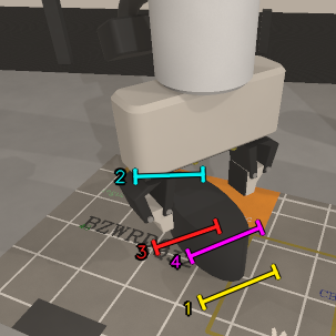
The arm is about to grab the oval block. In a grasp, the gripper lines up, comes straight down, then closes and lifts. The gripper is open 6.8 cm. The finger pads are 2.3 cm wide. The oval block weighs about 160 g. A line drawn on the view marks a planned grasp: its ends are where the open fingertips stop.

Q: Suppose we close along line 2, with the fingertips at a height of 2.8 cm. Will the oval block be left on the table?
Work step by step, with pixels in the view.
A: Open fingertips: (135, 176) and (203, 174)
Way in: clear.
Between the pads: nothing. They close 0.5 cm to the side of it.
Answer: Yes.
